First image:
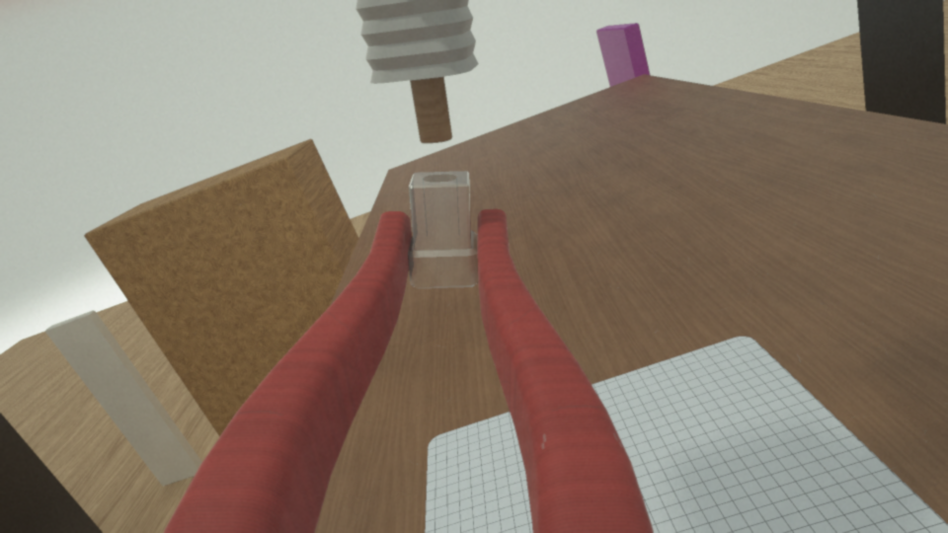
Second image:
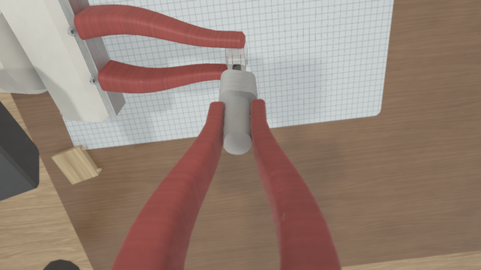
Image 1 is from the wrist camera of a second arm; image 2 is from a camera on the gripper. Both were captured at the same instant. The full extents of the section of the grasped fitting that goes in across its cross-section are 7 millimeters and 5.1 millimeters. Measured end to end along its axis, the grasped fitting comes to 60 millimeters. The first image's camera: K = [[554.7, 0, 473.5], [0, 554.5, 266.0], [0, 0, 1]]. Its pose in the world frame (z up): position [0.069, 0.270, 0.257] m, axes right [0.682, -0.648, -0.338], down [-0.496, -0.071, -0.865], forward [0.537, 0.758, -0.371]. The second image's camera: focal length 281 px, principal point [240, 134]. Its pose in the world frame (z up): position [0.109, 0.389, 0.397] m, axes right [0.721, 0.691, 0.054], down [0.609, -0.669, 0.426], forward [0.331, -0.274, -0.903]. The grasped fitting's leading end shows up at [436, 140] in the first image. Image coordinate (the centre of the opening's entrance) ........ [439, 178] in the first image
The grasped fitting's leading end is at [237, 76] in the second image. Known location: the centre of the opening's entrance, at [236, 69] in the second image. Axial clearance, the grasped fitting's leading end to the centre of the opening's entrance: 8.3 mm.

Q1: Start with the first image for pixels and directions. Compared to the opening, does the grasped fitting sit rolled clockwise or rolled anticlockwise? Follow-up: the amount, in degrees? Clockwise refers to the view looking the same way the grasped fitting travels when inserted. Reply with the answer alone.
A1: Clockwise, 10°
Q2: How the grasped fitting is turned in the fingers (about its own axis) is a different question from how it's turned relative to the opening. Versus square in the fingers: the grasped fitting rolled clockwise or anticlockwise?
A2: Clockwise
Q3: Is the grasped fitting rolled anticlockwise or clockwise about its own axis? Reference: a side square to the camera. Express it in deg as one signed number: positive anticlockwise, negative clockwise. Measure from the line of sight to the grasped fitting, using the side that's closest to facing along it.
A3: -15
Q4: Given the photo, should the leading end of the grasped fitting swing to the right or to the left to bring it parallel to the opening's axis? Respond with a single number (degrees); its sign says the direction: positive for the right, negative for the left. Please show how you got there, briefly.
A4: Leading end at [436, 140]
20 mm back along its center line: [420, 39]
If it were straight, that would be at [430, 38]
The difference has a component of 9.7 px to the left
At about 5.11 px/mm, that's 9.7 / 5.11 = 1.9 mm
Its rear end leans asin(1.9 / 20) = 5° that way, so its leading end points to the right
Answer: -5
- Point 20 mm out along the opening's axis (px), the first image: [434, 82]
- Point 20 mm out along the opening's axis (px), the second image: [237, 88]
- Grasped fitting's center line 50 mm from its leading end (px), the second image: [237, 129]
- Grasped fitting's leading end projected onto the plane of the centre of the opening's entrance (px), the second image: [236, 68]
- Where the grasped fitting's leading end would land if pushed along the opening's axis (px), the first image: [438, 178]
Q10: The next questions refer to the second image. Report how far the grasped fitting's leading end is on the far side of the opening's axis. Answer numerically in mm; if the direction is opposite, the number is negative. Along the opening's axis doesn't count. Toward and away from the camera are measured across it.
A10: -0.2
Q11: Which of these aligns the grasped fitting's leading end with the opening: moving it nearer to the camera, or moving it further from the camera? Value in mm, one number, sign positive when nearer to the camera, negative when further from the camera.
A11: -0.2
